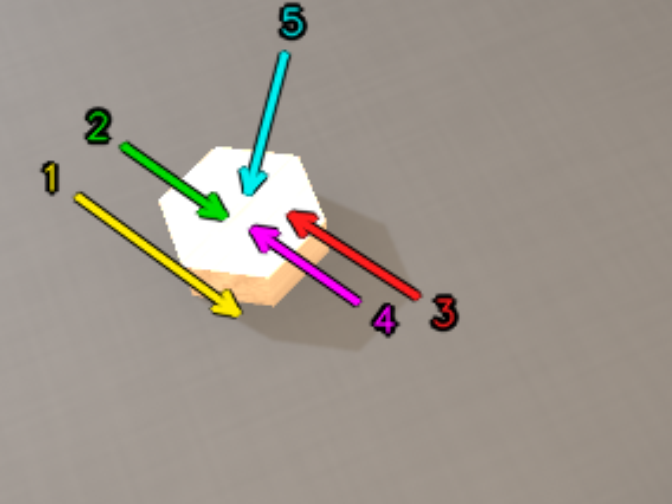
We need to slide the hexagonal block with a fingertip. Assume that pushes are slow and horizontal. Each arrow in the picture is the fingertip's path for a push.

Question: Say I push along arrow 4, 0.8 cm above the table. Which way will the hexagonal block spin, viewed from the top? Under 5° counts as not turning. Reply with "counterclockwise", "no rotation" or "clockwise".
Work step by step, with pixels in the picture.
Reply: The push goes from [356, 301] to [254, 230].
In the picture, it goes mostly left.
The center of mass is at [245, 225].
The push's line passes through the center of mass.
Pushing left, through the center of mass, slides it with almost no turn.
Answer: no rotation
